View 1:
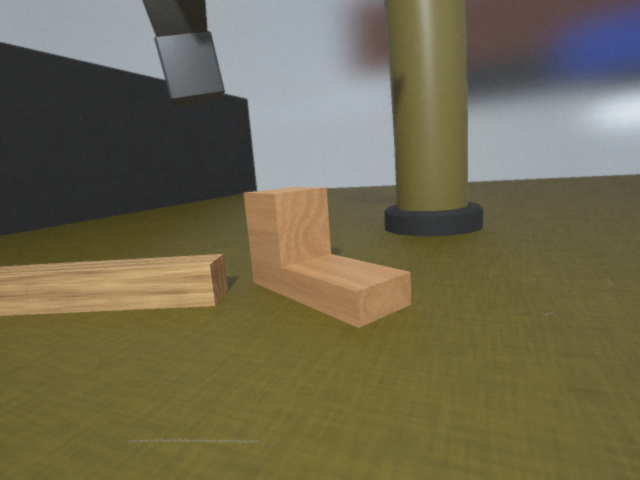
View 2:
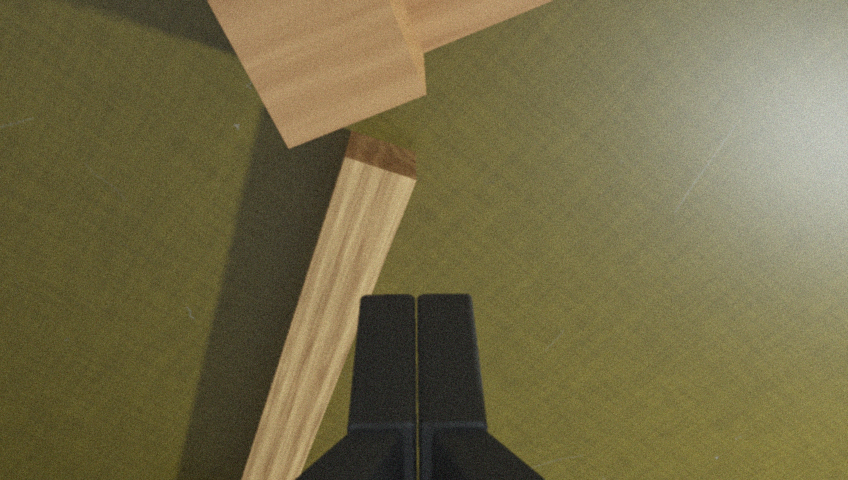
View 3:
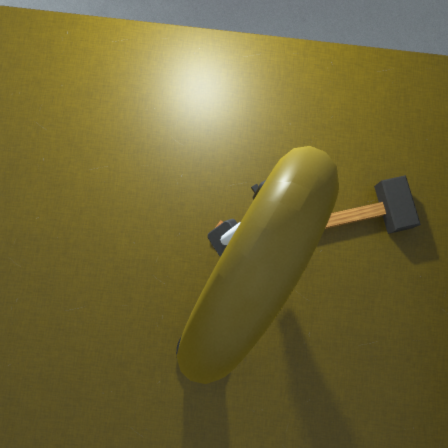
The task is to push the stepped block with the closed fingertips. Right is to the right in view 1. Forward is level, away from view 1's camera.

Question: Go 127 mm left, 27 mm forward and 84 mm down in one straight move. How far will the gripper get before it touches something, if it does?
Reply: About 141 mm
